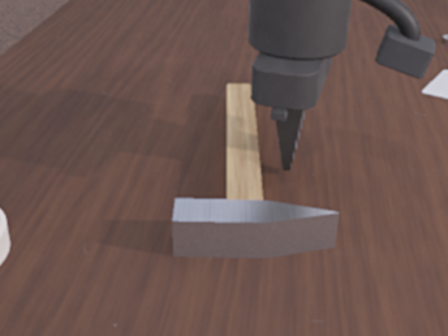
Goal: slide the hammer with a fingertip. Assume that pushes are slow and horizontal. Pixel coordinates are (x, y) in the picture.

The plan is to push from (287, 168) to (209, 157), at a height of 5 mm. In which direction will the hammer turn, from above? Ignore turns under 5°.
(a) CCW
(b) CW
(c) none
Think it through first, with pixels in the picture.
In the picture, it goes mostly left.
The center of mass is at (240, 215). Projected to the push's height, it's at (239, 226).
The push's line passes above the center of mass.
Pushing left, above the center of mass, turns it counterclockwise.
Answer: a
